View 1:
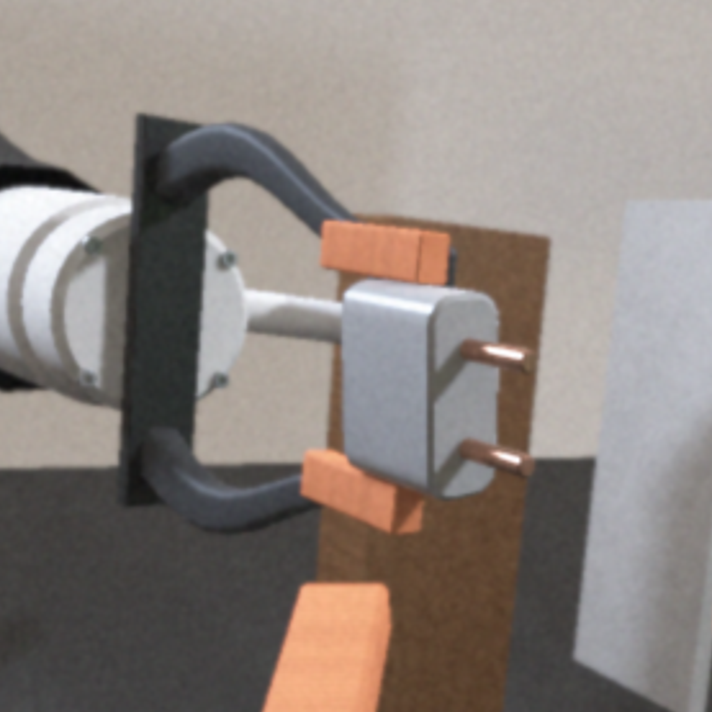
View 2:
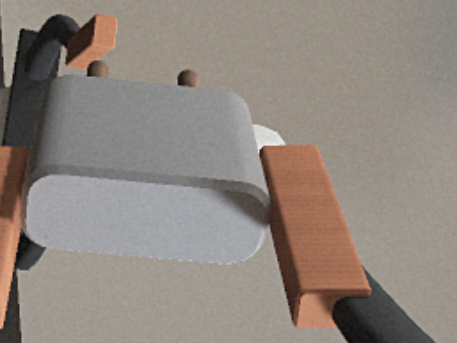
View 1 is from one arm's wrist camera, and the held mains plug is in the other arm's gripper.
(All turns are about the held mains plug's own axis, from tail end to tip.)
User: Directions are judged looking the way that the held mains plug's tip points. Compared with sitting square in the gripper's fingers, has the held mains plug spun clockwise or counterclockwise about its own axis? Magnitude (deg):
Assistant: 7° clockwise
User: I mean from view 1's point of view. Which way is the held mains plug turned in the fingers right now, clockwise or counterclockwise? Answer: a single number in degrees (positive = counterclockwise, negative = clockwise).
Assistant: 7
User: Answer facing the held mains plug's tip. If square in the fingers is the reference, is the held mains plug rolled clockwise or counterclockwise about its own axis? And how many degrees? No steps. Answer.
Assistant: 7° counterclockwise
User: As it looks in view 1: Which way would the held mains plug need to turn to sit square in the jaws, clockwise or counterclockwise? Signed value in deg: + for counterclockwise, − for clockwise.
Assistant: -7
